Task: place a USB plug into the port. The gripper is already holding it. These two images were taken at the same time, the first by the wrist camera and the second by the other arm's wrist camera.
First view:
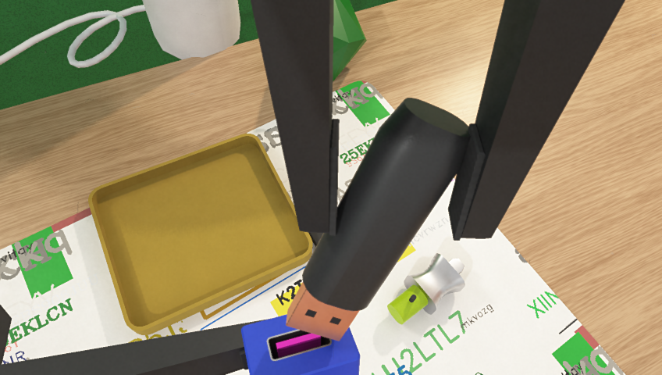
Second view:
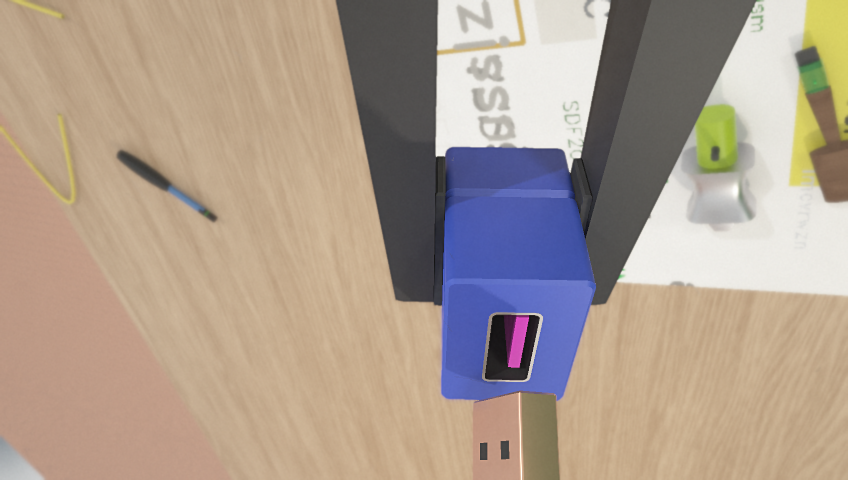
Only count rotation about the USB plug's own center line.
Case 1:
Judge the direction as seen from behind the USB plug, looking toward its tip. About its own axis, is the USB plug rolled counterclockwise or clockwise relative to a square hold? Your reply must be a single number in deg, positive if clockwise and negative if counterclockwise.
-2
